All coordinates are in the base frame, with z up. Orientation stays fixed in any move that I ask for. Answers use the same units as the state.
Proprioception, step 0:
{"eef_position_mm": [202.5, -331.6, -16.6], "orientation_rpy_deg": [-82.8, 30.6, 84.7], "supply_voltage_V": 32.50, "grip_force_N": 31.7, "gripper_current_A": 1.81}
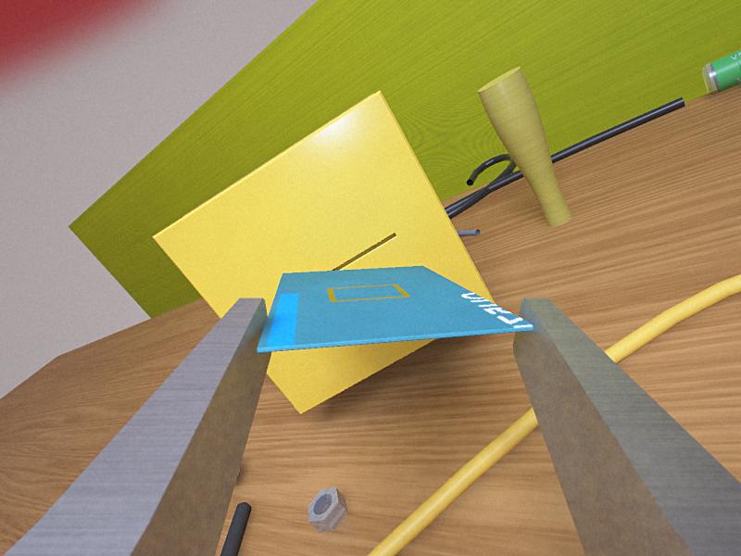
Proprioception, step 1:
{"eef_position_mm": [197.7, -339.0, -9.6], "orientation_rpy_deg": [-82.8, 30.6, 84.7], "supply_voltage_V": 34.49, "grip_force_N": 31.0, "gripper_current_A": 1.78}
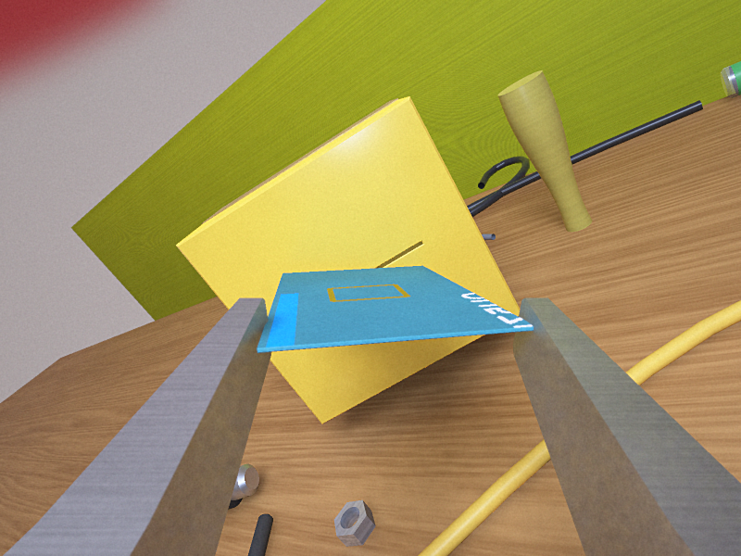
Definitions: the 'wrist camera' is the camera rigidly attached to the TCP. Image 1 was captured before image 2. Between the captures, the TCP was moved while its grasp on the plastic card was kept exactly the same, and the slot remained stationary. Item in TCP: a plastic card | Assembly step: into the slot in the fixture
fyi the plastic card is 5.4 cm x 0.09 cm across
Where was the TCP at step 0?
[202.5, -331.6, -16.6]
